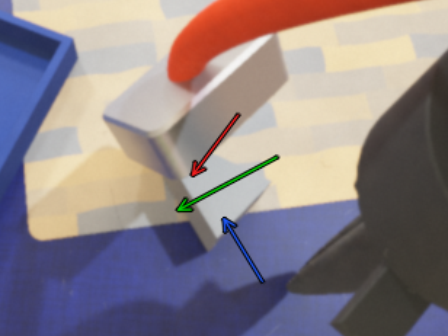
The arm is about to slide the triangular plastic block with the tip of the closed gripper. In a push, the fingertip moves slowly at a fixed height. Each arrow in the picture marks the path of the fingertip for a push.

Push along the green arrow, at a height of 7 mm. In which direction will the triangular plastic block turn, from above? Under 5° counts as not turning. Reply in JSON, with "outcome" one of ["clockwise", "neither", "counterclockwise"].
{"outcome": "clockwise"}
